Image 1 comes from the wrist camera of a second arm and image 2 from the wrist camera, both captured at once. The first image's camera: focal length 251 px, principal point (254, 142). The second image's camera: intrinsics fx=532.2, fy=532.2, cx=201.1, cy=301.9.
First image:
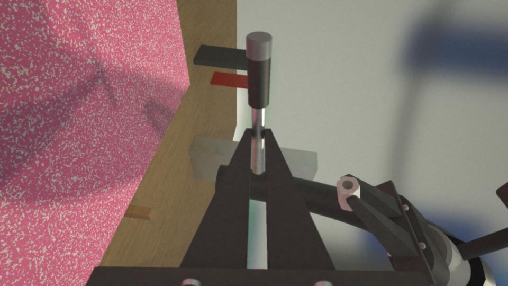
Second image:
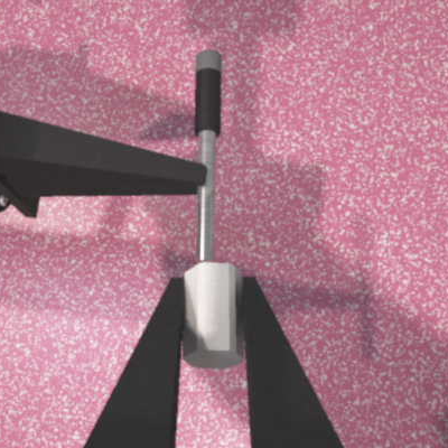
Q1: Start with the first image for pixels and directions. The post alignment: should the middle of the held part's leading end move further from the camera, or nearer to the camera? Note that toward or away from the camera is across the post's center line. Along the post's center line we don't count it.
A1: nearer
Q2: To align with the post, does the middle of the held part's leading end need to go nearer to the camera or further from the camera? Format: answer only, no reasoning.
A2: nearer
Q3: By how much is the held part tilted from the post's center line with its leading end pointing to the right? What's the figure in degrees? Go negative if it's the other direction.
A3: -16
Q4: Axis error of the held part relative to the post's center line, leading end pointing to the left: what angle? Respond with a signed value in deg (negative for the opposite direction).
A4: 16
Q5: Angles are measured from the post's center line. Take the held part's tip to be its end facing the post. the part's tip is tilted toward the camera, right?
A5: yes
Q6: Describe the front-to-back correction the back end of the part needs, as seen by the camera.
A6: Leaning toward the camera
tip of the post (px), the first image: (257, 170)
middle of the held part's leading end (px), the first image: (347, 184)
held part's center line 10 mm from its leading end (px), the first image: (348, 192)
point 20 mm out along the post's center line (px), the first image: (257, 188)
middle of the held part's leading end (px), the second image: (213, 275)
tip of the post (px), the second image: (204, 261)
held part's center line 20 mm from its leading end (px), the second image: (213, 346)
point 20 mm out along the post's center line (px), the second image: (203, 313)
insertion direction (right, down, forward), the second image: [0.02, -0.99, 0.14]
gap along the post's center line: 17.5 mm
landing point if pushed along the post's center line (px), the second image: (214, 210)
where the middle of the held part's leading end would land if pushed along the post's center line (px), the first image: (354, 168)
